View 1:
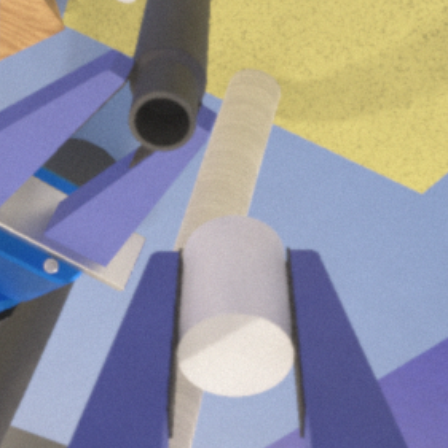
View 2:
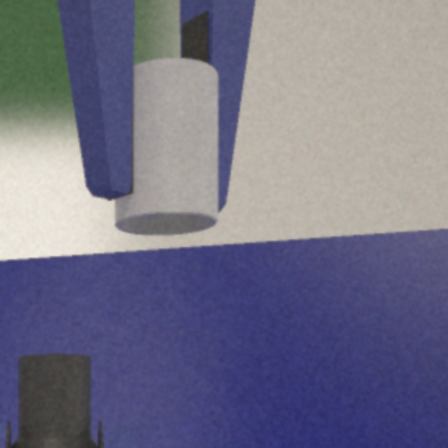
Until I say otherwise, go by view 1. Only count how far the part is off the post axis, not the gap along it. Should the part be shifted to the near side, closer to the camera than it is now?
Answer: Yes
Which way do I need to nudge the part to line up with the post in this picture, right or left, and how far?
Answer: Left, 15 mm
